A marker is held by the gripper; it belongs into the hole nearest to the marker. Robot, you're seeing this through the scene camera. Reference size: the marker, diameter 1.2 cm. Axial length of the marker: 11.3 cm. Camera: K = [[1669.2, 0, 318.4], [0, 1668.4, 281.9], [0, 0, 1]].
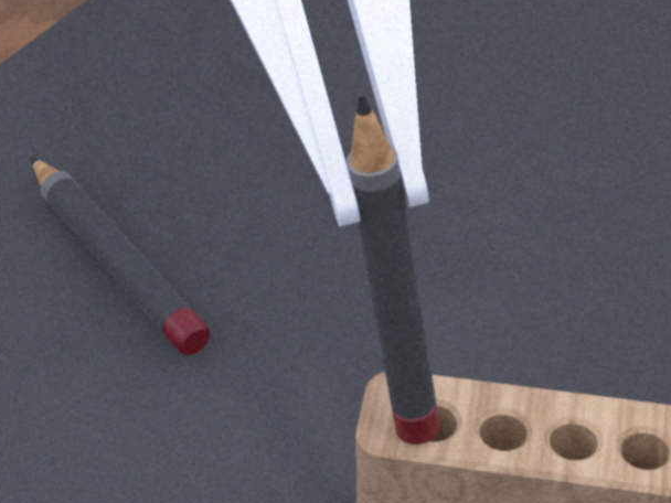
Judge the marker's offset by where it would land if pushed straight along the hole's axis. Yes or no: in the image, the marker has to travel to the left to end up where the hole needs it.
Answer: No

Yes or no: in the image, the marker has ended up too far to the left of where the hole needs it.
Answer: Yes

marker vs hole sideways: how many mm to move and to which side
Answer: 4.0 mm, right

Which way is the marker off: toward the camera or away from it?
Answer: Toward the camera, 4.5 mm.

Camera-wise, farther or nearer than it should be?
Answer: Nearer

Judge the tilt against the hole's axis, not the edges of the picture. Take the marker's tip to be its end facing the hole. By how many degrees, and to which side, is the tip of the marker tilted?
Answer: 8° to the right

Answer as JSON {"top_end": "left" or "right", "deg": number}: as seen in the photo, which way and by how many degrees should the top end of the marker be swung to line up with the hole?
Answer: {"top_end": "right", "deg": 8}

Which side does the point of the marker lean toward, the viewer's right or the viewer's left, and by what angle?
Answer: The viewer's right, 8°
